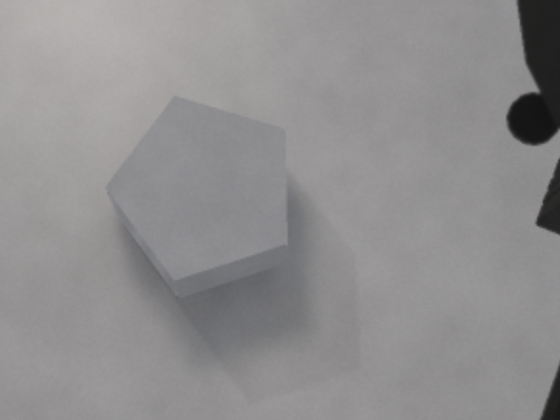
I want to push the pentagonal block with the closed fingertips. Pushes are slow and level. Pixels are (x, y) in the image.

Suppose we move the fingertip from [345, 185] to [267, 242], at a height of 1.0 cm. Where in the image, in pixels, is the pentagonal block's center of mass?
[206, 199]

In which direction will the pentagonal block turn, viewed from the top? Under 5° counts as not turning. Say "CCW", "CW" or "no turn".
CW
